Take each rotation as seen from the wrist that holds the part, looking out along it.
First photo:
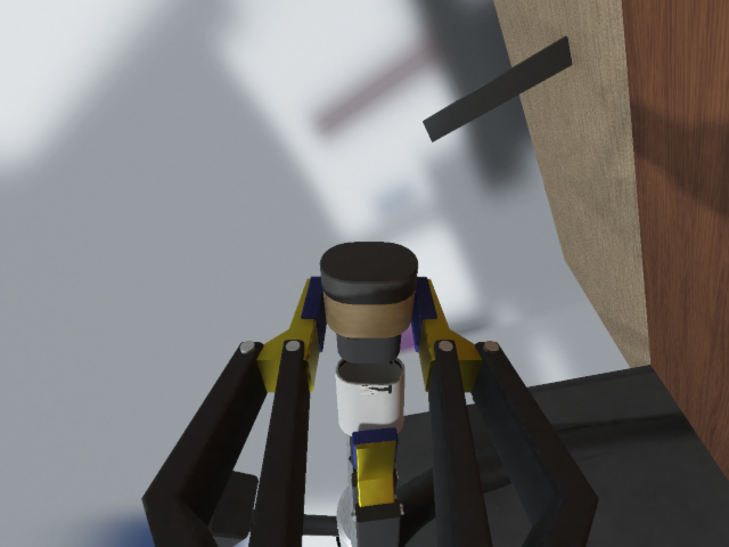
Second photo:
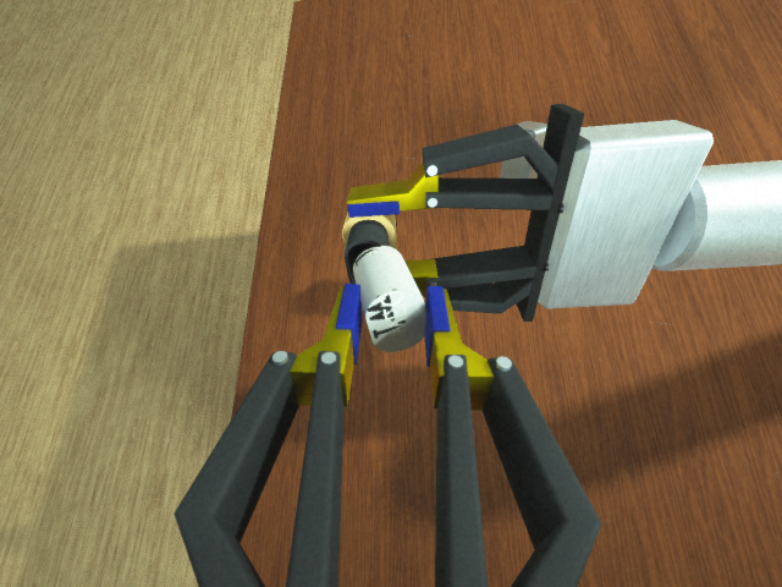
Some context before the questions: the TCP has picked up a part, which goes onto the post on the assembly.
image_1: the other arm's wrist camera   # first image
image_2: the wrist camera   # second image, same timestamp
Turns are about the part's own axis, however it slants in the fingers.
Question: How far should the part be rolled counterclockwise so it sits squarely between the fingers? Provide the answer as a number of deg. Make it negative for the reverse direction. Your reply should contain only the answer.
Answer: -10
